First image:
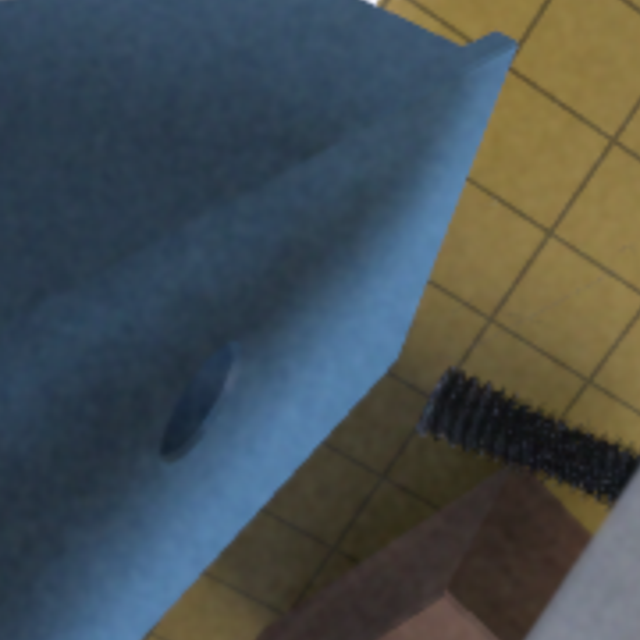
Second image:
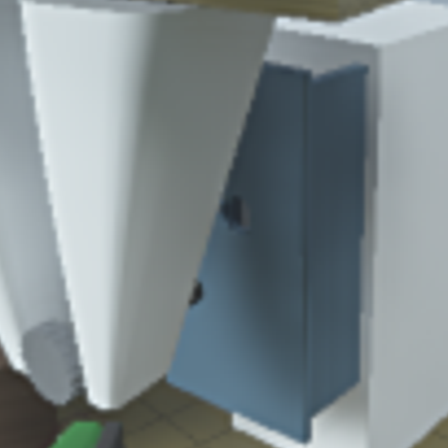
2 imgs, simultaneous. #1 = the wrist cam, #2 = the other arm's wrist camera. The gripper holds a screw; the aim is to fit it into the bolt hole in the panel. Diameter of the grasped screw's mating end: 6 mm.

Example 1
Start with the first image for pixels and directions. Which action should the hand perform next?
Shift the screw 6.0 mm toward the bottom of the picture and 10.8 mm nearer to the camera. Then slide it straight in.
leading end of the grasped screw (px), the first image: (434, 399)
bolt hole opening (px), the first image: (203, 401)
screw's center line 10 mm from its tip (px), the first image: (556, 449)
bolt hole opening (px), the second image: (235, 215)
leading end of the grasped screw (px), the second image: (193, 288)
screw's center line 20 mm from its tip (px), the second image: (118, 328)
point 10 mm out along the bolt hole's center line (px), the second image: (200, 231)
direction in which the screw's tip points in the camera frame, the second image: [0.59, -0.33, 0.74]
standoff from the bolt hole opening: 11.2 mm
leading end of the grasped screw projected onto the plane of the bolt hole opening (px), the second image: (231, 268)
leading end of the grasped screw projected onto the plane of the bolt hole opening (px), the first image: (292, 340)
